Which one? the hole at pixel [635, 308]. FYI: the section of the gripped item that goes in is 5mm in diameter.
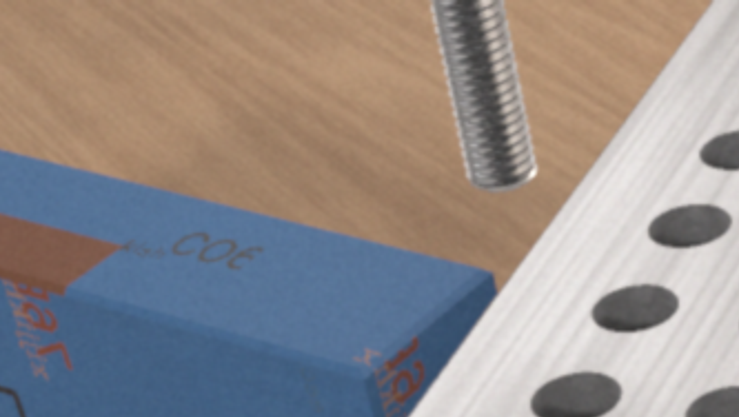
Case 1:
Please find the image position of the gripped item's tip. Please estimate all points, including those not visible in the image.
(503, 176)
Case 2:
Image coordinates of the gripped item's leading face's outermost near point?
(505, 192)
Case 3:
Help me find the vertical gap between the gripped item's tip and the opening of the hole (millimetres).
10.6
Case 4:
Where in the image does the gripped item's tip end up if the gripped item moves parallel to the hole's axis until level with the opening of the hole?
(529, 302)
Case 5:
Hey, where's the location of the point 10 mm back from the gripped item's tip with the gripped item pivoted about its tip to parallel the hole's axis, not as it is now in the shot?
(476, 49)
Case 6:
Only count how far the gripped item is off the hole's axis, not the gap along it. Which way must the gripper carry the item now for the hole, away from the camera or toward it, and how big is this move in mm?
Toward the camera, 3.5 mm.
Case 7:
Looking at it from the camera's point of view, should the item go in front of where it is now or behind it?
front
